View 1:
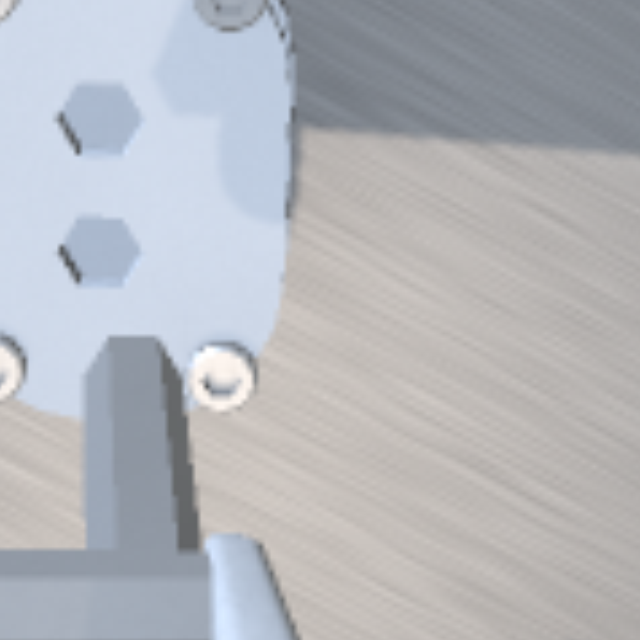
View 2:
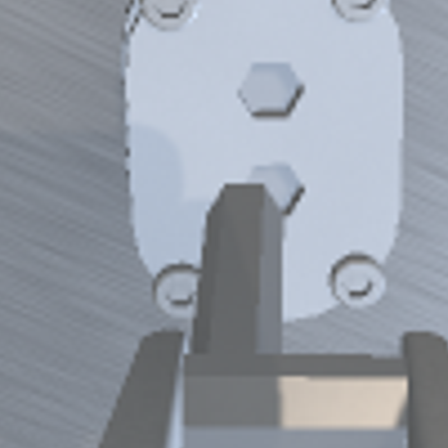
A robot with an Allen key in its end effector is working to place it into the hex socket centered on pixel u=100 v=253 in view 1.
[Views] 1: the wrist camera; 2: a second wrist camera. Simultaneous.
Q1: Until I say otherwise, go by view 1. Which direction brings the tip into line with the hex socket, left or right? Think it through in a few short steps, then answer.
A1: Tip at (132, 374), hex socket at (100, 253)
Gap along the axis ≈ 33.8 mm
Pushed straight in, it lands at (166, 240)
Its miss has a component of 59.7 px right
Scale that way ≈ 10.64 px/mm
Offset = 59.7 / 10.64 = 5.6 mm
=> left

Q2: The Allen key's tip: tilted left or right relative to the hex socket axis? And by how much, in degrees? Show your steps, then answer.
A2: Tip at (132, 374)
30 mm back along its center line: (143, 540)
If it were straight, that would be at (91, 538)
The difference has a component of 50.5 px right
At about 14.73 px/mm, that's 50.5 / 14.73 = 3.4 mm
Its back end leans asin(3.4 / 30) = 7° that way, so its tip points left
=> left, 7 degrees

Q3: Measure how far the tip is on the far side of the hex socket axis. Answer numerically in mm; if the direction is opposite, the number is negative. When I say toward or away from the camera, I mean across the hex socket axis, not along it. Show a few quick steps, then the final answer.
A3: View 1: tip at (132, 374), hex socket at (100, 253)
View 2: tip at (245, 213), hex socket at (270, 90)
Let g be the gap along the axis, d the offset away from view 1's camera, and s the offset to the right in view 1
s ≈ 5.6 mm
In view 1 it looks 8.5 mm out along the axis: 0.34 g + 0.94 d - 0.04 s = 8.5
In view 2 it looks 11.0 mm out along the axis: 0.34 g - 0.8 d - 0.49 s = 11.0
Solving: g = 33.6 mm, d = -2.9 mm
=> -2.9
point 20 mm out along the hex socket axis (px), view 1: (75, 327)
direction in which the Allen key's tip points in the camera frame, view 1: [0.01, -0.41, 0.91]
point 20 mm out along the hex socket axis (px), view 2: (289, 149)
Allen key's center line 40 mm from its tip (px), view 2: (231, 401)
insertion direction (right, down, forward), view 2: [-0.10, -0.41, 0.91]
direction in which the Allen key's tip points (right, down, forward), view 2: [0.01, -0.41, 0.91]
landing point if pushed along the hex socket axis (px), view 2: (219, 104)
